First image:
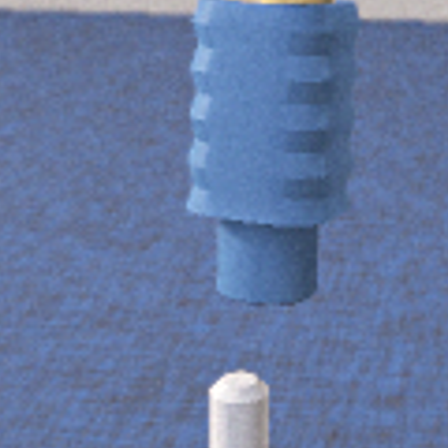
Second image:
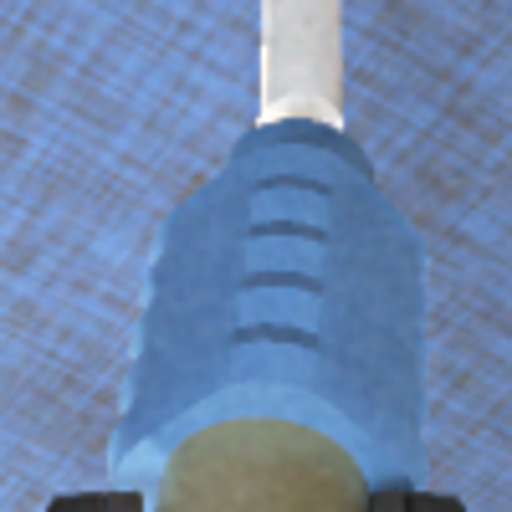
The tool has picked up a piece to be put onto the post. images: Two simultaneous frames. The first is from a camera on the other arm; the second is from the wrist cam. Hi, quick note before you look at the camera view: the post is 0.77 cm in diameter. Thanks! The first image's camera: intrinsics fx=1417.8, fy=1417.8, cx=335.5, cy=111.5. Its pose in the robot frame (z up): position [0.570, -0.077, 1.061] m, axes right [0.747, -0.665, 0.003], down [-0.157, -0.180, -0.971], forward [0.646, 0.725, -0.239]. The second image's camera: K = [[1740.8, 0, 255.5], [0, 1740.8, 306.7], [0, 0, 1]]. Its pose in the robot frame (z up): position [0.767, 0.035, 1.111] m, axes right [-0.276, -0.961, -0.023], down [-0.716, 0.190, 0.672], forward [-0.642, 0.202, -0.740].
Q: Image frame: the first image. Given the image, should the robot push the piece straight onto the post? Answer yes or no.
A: No. Tilt the piece's tail end 3 degrees to the left and 5 degrees toward the viewer, pivoting on its leading end. Move the piece 3.7 mm to the left and 1.8 mm toward the viewer. Then guide it straight on.
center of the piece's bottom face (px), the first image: (266, 291)
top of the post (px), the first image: (239, 379)
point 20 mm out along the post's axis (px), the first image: (237, 235)
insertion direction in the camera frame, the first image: [0.00, 0.97, 0.24]
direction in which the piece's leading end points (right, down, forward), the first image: [-0.05, 0.99, 0.15]
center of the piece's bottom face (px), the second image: (298, 181)
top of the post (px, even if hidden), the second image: (301, 138)
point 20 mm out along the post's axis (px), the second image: (300, 284)
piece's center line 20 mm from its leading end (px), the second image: (282, 327)
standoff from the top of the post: 11.6 mm
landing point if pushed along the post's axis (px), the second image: (298, 101)
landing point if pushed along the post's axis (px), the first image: (267, 372)
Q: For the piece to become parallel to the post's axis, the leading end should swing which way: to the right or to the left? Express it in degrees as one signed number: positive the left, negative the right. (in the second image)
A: 3
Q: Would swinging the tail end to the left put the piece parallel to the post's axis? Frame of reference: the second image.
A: no
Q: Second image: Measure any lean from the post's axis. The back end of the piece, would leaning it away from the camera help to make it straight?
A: Yes
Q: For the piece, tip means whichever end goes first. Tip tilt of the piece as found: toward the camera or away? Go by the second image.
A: As found, the tip is tilted 4° away from the camera.
